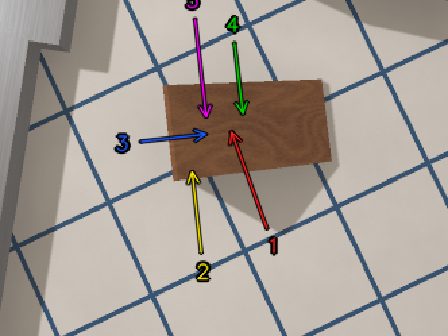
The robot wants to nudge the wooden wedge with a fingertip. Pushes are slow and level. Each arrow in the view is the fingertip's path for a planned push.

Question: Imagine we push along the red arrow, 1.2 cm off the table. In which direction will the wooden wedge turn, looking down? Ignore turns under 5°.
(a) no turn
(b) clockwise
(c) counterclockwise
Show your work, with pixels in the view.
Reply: The push goes from (266, 228) to (231, 132).
In the view, it goes mostly up.
The center of mass is at (230, 129).
The push's line passes through the center of mass.
Pushing up, through the center of mass, slides it with almost no turn.
Answer: a
